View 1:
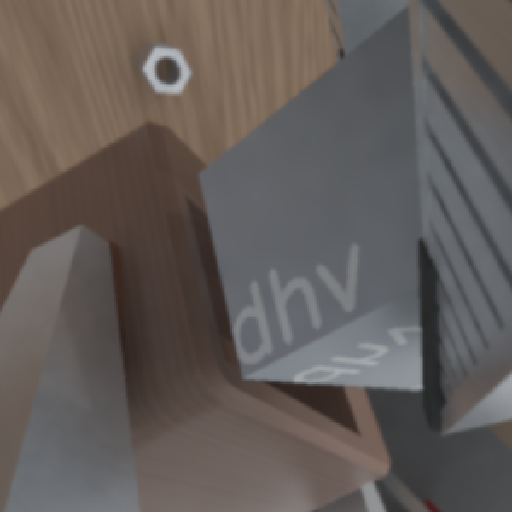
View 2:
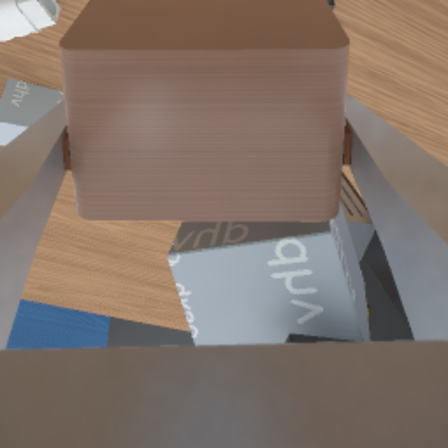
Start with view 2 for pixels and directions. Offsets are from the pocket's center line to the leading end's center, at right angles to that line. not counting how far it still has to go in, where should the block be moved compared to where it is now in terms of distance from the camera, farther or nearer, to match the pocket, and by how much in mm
farther, 3 mm

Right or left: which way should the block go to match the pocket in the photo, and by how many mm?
Left, 7 mm

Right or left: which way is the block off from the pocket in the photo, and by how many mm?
Right, 7 mm

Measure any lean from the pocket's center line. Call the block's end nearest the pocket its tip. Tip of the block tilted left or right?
Left

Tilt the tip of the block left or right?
Right

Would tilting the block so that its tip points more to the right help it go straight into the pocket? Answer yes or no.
yes

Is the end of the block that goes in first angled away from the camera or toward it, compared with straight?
away

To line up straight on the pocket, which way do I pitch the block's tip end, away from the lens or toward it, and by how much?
Toward the lens, 10.9°
